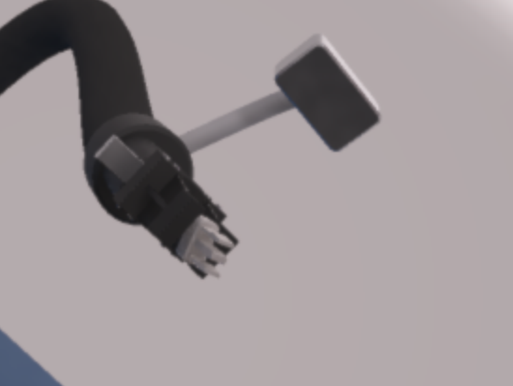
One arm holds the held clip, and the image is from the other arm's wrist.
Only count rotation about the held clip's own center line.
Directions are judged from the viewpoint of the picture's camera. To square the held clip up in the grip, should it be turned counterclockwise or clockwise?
Clockwise
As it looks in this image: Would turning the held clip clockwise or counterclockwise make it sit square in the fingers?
Clockwise
